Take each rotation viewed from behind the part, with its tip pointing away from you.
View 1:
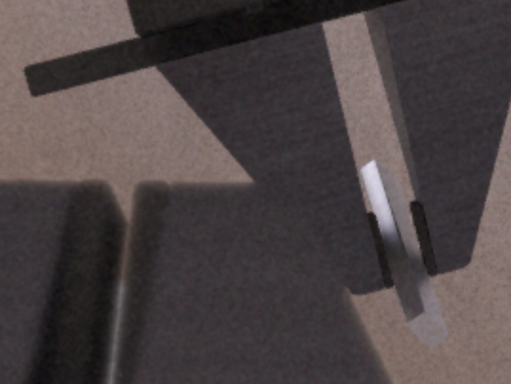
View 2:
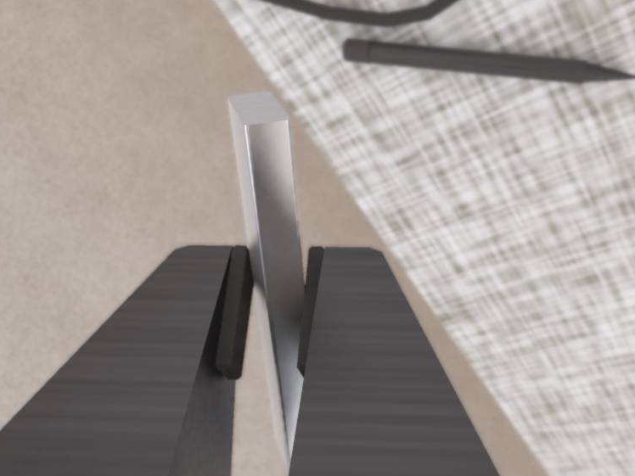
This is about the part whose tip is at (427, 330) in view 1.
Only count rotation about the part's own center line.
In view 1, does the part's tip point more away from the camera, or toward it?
Toward

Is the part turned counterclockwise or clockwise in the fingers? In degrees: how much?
Clockwise, 25°
